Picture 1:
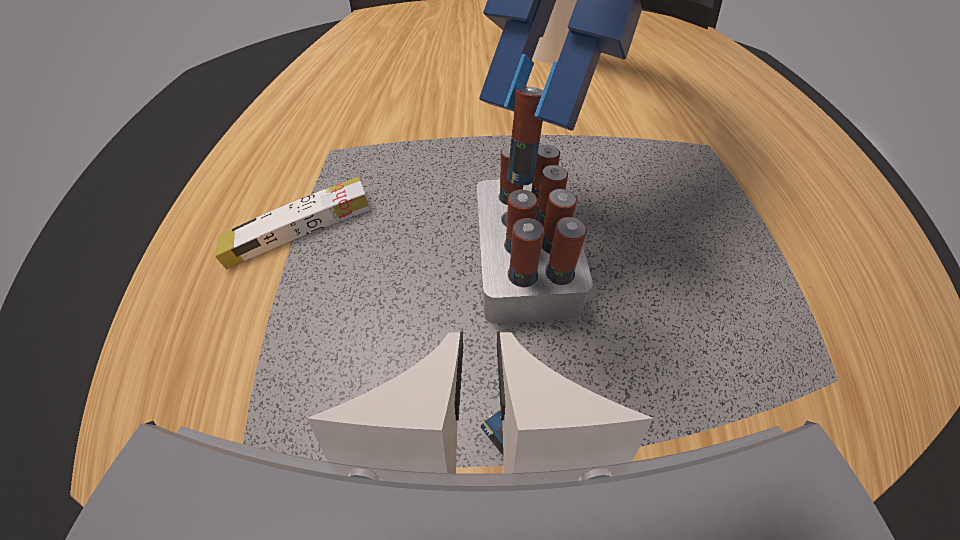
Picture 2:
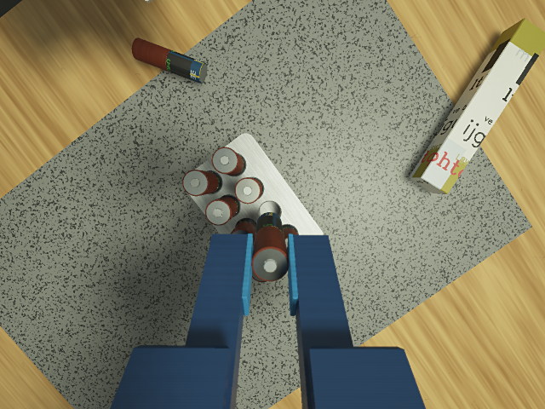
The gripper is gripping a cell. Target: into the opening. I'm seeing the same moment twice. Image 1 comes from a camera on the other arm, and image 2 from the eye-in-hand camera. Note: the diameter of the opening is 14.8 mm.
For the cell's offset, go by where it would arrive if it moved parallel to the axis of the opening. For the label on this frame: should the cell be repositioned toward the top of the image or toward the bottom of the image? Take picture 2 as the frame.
Top

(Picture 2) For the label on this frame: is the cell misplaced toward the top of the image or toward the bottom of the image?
Bottom

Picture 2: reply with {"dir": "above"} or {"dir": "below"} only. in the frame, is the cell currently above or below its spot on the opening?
{"dir": "below"}

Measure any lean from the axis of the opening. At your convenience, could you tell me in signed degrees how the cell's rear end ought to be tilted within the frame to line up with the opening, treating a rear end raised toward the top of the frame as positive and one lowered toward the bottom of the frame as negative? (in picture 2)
+8°
